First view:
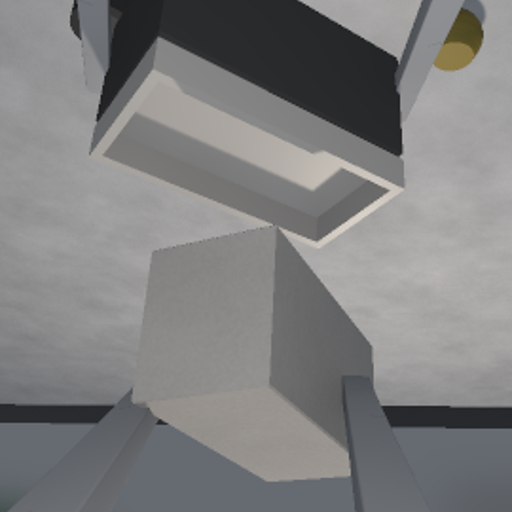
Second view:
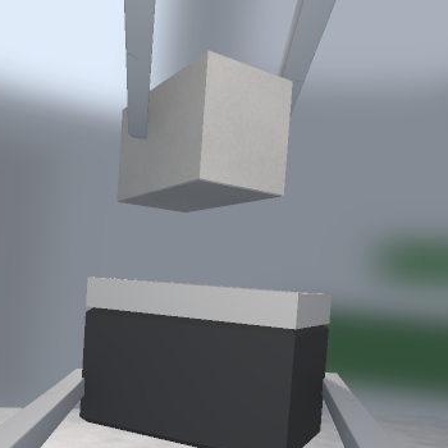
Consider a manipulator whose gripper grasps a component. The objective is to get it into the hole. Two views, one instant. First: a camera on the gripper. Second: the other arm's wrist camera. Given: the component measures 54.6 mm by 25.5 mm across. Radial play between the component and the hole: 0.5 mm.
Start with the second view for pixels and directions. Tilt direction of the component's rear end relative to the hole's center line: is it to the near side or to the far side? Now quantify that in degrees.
0.0°

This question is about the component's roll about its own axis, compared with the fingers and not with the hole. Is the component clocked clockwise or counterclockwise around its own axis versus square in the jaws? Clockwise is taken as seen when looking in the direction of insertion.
Counterclockwise

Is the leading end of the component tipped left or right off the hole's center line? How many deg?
0.0°

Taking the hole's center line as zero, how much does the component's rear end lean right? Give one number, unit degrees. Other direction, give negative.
0.0

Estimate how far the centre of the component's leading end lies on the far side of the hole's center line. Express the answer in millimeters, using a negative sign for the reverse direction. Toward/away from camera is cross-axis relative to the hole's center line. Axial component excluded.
10.7

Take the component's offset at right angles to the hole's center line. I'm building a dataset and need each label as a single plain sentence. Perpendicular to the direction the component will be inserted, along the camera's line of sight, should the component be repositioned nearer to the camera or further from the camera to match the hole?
It should be repositioned nearer to the camera.

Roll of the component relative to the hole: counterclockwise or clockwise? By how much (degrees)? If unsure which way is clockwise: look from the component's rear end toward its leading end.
Clockwise, 31.9°

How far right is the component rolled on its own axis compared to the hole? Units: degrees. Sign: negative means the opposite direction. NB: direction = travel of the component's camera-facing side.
-31.9

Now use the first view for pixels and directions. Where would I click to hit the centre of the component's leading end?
x=274, y=302

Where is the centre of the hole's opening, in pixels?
x=249, y=173

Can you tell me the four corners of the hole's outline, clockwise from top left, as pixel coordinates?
x=158, y=81, x=390, y=190, x=316, y=242, x=102, y=155

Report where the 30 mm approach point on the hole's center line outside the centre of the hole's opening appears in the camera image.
x=240, y=298

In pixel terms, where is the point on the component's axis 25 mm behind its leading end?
x=269, y=417

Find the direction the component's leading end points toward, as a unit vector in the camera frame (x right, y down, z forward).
[0.04, -0.88, 0.48]

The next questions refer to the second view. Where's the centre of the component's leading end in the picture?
x=191, y=199

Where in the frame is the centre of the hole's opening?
x=210, y=285

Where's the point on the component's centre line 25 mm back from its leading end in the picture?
x=197, y=113

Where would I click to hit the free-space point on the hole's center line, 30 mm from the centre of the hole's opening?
x=218, y=176

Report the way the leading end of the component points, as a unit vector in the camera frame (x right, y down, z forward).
[-0.07, 1.00, 0.05]

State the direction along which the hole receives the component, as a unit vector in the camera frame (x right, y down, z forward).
[-0.07, 1.00, 0.05]

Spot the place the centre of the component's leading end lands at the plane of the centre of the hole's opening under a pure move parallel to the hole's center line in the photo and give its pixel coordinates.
x=185, y=283

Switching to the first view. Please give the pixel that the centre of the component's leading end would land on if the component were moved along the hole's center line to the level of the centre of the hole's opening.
x=278, y=205
